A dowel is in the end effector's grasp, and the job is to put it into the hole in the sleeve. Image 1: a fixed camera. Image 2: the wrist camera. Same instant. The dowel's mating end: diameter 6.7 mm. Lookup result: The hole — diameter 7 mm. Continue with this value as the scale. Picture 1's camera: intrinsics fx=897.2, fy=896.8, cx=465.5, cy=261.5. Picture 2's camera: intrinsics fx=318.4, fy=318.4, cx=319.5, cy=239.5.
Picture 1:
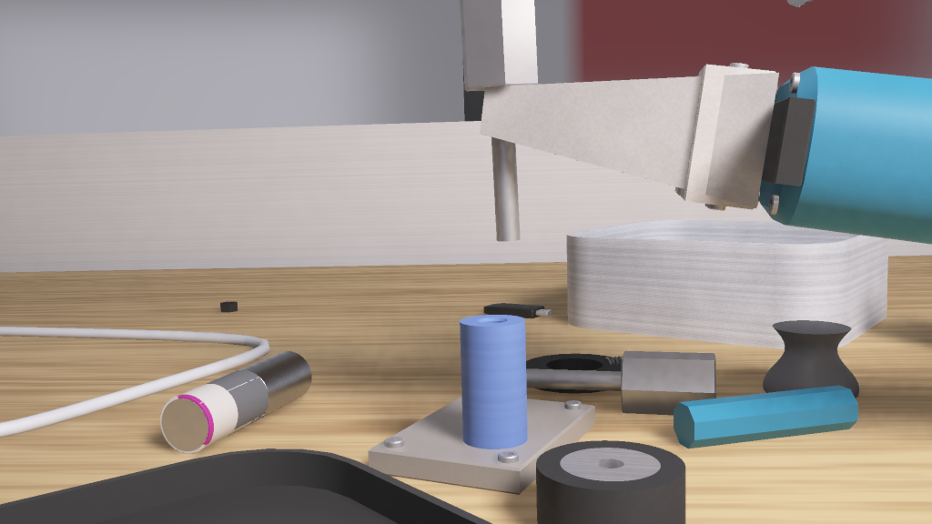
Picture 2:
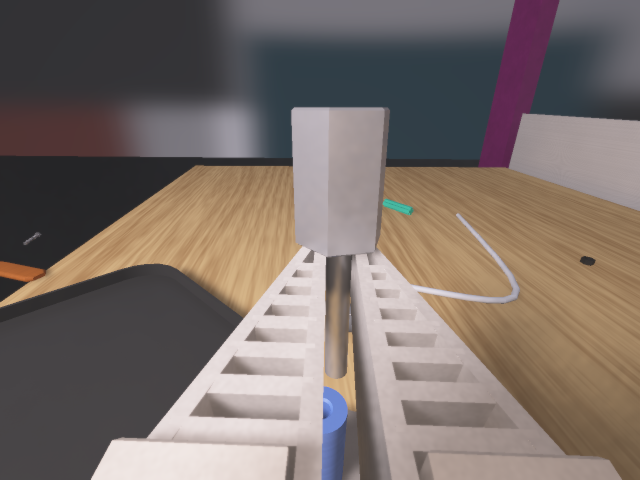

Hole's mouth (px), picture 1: (492, 320)
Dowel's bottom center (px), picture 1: (508, 240)
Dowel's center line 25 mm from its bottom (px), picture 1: (504, 151)
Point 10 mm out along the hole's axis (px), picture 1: (491, 285)
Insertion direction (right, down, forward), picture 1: [0.03, 0.99, 0.11]
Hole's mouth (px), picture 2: (320, 408)
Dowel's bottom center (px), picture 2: (335, 370)
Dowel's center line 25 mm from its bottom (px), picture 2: (337, 299)
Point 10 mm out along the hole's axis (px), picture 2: (321, 387)
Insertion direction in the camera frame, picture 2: [-0.02, 0.91, 0.40]
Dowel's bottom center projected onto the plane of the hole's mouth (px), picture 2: (333, 420)
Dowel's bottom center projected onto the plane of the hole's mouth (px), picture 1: (510, 317)
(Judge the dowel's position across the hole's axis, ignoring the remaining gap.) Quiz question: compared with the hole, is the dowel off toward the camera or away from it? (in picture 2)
Toward it
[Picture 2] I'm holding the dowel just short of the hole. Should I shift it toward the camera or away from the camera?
I should shift it away from the camera.
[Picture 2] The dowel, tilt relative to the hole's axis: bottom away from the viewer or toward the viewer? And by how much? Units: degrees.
Toward, 1.4°
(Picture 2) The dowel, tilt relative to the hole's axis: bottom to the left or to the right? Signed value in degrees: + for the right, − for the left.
+1.3
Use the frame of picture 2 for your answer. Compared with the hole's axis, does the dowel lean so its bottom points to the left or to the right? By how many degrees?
Right, 1.3°
